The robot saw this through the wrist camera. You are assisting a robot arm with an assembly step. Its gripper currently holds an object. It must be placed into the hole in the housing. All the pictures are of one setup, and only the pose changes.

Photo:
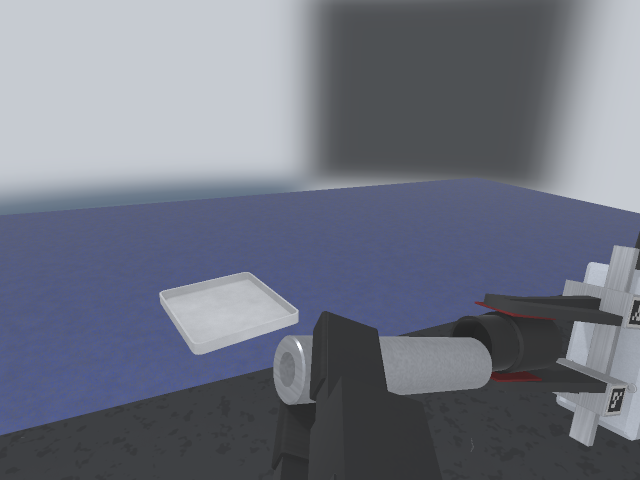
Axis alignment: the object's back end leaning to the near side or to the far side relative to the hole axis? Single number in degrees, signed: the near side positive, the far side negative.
4

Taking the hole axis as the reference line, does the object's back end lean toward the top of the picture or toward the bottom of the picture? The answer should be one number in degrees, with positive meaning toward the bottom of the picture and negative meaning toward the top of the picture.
-3
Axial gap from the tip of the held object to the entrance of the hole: 1.0 mm

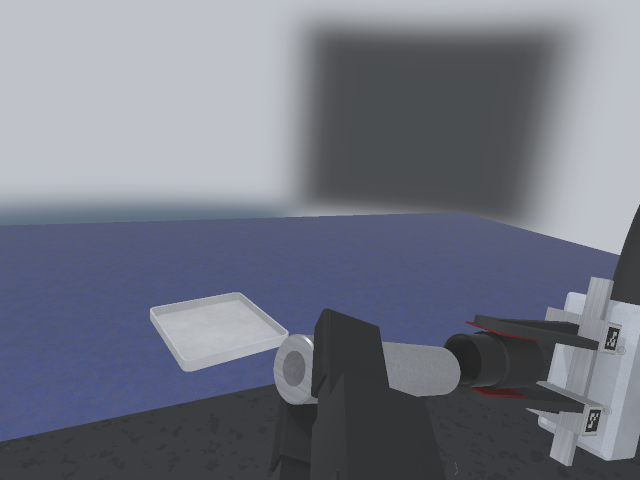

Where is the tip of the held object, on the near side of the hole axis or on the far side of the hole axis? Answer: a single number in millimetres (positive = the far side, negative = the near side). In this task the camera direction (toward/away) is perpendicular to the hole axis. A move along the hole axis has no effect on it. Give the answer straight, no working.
3.5

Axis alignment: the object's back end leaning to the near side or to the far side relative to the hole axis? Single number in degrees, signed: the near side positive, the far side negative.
14

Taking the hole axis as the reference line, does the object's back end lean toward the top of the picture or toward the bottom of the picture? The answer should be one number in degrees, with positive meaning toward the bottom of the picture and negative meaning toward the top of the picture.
-1
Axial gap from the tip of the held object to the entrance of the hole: 12.0 mm

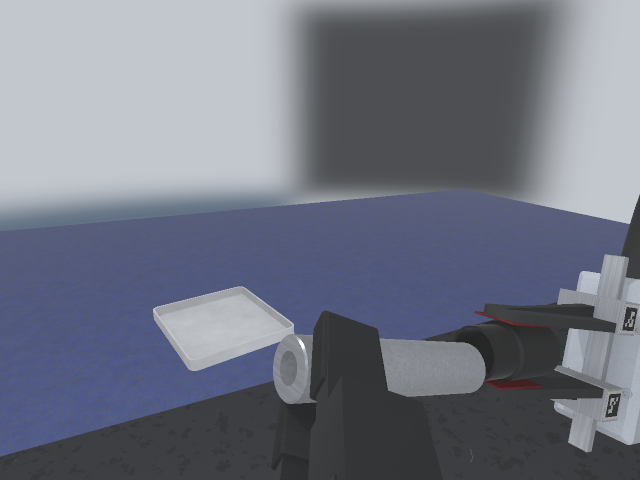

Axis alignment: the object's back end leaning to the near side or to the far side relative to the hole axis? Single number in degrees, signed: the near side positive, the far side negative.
5

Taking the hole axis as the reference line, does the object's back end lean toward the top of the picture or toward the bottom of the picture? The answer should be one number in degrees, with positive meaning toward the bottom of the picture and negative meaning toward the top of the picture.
-4
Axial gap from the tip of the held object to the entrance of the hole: 5.8 mm

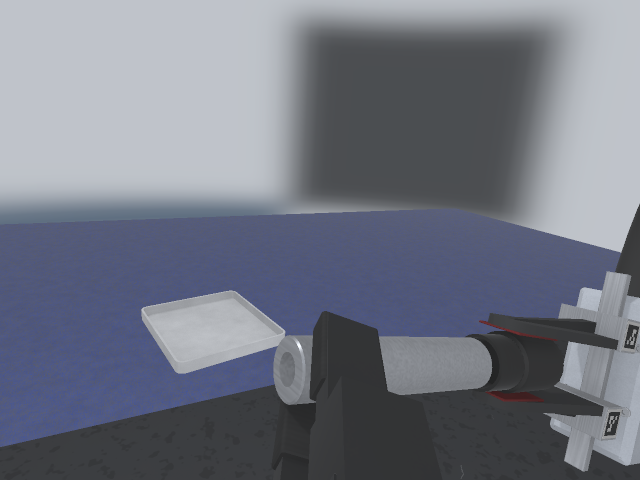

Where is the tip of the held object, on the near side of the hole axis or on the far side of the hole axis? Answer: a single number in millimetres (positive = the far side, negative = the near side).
0.0

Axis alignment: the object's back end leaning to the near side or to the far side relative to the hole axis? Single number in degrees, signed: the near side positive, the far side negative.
0

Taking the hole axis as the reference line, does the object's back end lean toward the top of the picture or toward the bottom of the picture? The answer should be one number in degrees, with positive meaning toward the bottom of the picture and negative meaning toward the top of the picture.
0
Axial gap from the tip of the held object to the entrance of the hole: 4.3 mm

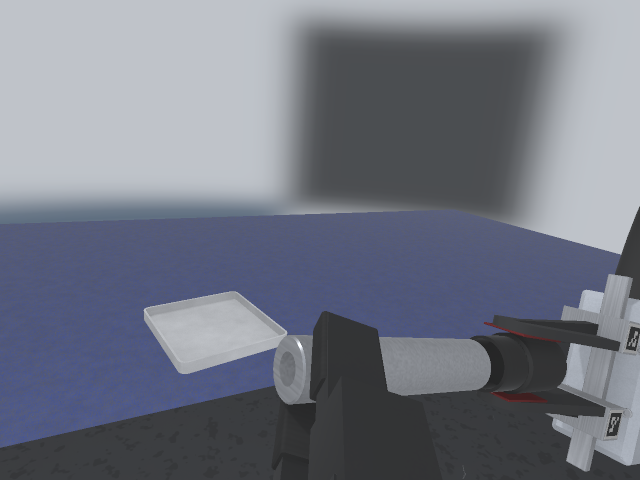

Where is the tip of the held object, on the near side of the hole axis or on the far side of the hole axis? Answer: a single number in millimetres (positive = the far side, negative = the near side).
-0.1

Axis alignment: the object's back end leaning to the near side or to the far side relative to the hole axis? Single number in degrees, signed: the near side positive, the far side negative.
0

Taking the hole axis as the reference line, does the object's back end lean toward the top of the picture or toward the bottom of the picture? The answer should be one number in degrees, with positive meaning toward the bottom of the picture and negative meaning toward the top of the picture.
0
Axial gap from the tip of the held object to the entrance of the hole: 8.6 mm

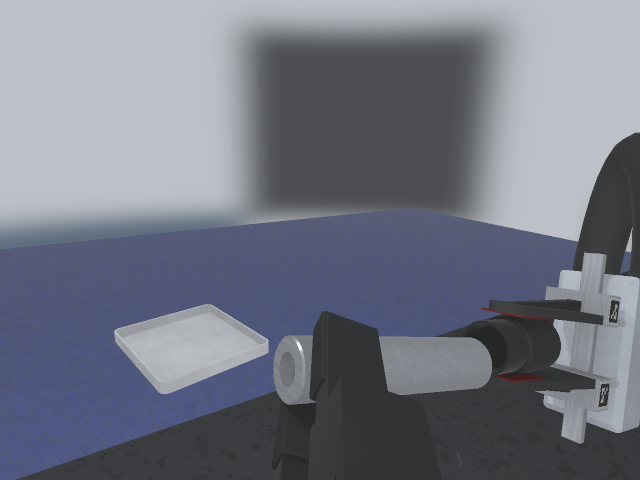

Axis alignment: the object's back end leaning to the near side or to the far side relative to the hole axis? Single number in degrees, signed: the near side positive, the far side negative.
-4

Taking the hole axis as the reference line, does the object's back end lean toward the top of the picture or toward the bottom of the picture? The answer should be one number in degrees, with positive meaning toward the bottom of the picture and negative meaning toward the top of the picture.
-4
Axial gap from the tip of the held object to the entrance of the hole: 11.5 mm

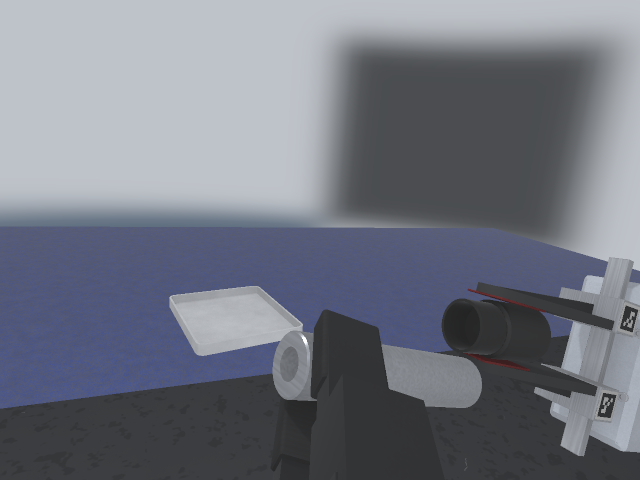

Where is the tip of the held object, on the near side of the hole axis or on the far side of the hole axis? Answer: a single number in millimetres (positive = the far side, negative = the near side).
-1.2

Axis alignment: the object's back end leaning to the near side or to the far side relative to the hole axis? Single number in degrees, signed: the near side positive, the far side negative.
8

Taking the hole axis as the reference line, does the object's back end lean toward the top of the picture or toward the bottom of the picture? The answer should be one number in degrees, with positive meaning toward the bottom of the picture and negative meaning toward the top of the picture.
-3
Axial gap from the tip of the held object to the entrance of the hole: 1.7 mm

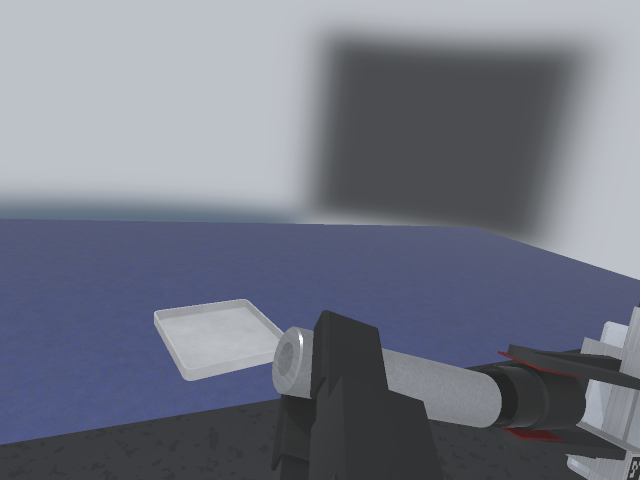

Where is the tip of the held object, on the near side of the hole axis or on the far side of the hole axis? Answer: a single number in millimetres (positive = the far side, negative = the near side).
1.4

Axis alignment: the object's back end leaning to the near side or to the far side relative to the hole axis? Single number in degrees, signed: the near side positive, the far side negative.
-2

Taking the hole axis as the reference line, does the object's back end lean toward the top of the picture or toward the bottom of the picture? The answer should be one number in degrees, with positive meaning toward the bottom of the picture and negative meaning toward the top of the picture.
-8
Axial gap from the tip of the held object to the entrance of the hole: 7.4 mm
